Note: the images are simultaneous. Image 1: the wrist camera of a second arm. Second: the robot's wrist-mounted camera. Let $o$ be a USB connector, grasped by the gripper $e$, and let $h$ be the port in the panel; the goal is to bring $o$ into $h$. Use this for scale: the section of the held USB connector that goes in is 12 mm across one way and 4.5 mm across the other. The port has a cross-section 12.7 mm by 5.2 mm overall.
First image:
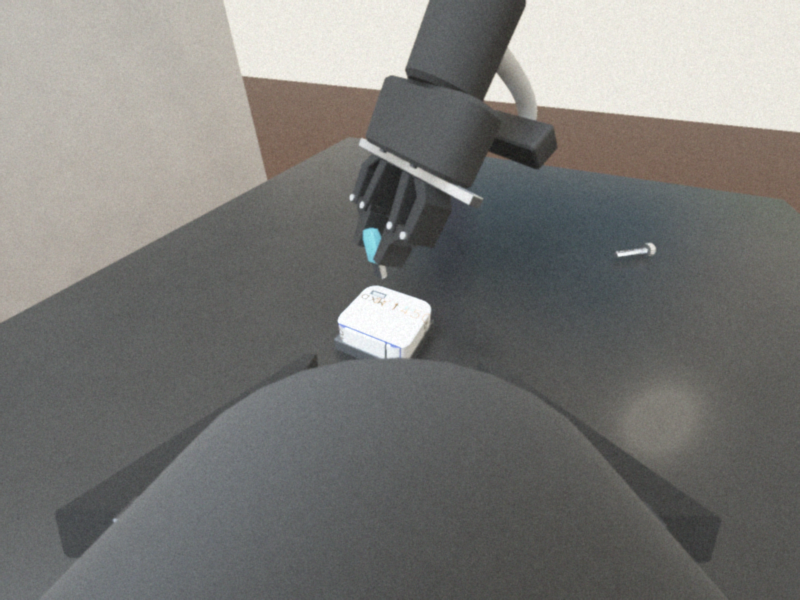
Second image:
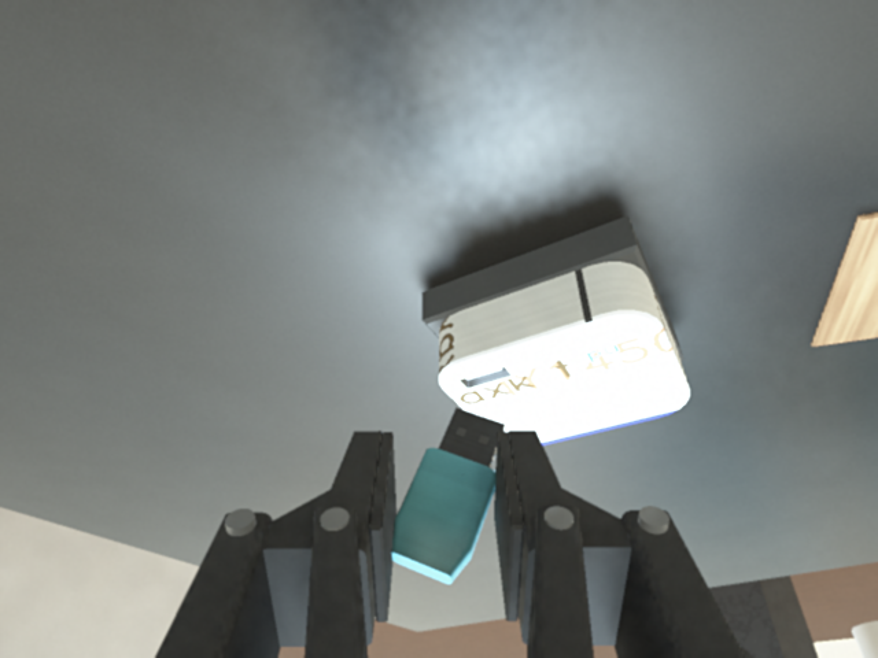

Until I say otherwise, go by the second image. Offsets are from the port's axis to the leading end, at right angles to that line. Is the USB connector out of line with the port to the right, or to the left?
left

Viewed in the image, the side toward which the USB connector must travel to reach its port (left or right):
Right

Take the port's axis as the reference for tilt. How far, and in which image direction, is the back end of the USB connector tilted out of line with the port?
21.8° to the left

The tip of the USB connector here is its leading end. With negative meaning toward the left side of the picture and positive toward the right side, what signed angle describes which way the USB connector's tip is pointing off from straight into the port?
+21.8°

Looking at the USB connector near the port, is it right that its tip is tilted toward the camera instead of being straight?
No

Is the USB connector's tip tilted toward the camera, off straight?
No.

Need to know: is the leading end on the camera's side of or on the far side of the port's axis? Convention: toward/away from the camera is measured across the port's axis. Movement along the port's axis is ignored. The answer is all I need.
Camera's side

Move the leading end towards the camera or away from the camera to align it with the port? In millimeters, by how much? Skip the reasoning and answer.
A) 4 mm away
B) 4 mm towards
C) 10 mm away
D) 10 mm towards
A

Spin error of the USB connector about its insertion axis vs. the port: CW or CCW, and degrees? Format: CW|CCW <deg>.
CW 28.6
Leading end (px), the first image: (380, 276)
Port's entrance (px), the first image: (378, 294)
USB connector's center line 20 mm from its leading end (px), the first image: (375, 250)
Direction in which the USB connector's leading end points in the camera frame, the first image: [0.18, 0.91, 0.38]
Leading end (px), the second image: (480, 419)
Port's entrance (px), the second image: (485, 377)
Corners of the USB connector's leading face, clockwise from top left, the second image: (456, 406), (506, 423), (504, 432), (455, 416)
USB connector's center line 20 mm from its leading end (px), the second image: (449, 498)
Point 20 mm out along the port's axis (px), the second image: (490, 451)
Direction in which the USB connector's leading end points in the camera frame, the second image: [0.37, -0.72, 0.58]
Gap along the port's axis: 14 mm
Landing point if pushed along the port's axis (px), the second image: (477, 368)
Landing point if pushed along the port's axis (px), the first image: (381, 290)

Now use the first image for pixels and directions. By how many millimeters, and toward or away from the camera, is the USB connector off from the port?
4 mm away from the camera.
